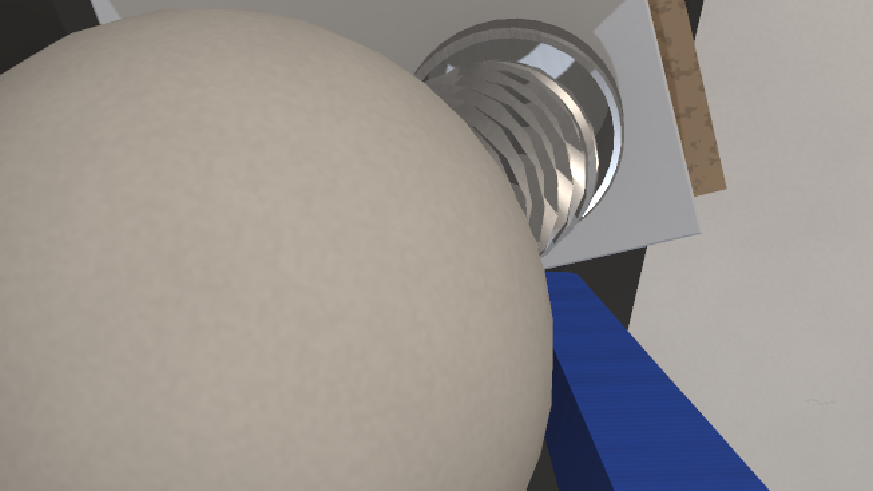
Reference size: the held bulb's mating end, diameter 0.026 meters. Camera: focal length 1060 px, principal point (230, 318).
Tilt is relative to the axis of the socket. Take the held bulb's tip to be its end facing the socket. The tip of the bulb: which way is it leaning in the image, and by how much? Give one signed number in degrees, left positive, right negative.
-21°
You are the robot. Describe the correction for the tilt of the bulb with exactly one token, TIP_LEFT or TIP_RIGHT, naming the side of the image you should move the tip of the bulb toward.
TIP_LEFT
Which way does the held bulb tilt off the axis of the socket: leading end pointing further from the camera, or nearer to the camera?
Nearer
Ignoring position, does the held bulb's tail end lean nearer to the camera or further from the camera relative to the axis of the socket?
Further
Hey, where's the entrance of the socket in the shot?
(504, 143)
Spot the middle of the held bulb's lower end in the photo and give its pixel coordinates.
(504, 156)
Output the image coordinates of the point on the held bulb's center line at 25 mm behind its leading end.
(405, 221)
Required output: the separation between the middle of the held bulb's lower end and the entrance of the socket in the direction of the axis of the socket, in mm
5.8
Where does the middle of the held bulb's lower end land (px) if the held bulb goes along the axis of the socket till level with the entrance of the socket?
(507, 143)
